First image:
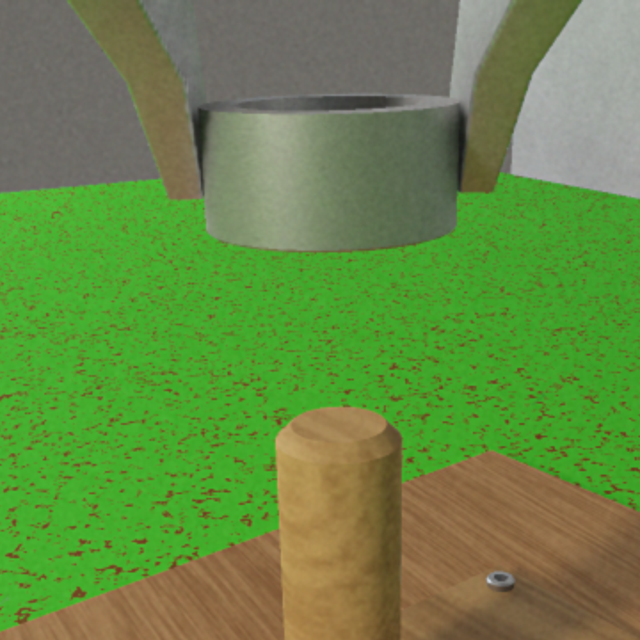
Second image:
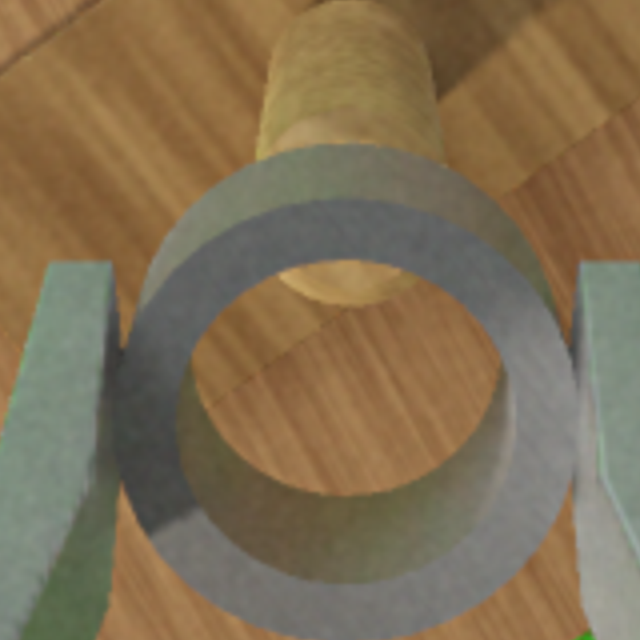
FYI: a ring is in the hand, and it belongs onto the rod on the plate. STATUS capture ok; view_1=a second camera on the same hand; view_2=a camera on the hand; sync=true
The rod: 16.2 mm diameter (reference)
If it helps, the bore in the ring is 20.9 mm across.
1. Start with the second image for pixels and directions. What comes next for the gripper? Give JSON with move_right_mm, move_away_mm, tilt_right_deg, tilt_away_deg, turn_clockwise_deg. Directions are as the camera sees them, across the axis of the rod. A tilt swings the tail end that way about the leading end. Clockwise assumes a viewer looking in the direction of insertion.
{"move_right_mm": 0.4, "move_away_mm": -1.9, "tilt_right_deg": 0, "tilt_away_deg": 0, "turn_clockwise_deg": 0}
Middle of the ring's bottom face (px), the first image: (331, 226)
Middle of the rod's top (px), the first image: (338, 423)
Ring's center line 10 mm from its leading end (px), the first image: (329, 137)
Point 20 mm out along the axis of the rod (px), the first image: (335, 268)
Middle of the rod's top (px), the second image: (351, 215)
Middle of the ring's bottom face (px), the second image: (345, 348)
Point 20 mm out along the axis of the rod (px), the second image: (351, 296)
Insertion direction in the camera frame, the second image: [0.00, -0.16, 0.99]
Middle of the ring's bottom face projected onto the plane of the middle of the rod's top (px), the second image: (345, 237)
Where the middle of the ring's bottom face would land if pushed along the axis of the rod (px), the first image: (335, 429)
